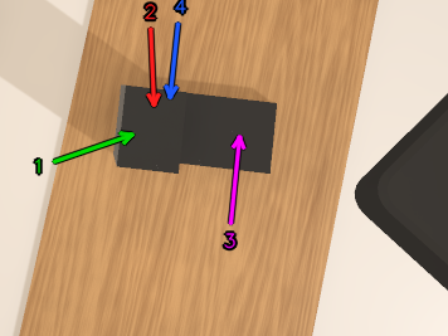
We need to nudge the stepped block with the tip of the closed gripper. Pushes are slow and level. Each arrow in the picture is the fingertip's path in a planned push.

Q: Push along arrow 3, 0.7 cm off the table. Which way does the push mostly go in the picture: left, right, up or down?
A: up

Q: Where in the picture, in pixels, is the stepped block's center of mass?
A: (166, 127)

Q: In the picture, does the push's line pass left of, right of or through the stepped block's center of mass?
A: Right of it

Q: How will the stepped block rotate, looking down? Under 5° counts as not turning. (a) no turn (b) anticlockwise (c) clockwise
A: b
